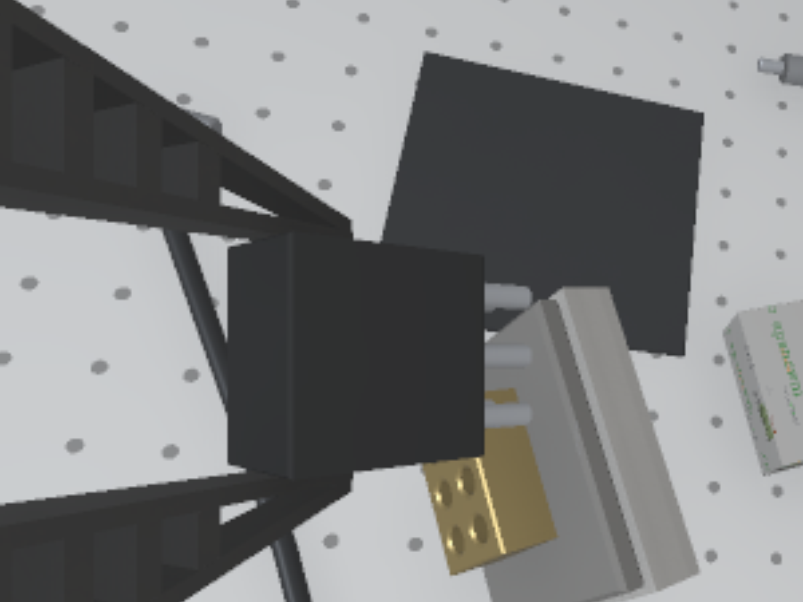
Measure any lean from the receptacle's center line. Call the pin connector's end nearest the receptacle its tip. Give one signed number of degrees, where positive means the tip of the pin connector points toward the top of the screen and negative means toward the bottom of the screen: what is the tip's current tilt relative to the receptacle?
-3

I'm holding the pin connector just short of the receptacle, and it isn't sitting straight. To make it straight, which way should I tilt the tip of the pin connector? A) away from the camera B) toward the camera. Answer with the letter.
B

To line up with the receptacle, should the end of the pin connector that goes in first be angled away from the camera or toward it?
toward

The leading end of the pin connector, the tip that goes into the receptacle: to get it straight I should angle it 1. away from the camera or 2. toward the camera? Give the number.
2

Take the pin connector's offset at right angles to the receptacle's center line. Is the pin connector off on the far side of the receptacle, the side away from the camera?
No

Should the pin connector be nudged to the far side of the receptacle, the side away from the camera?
Yes

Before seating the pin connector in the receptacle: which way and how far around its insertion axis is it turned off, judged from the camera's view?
clockwise 22°

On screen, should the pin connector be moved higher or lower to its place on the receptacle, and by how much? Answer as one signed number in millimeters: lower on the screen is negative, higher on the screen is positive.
-18.6 mm
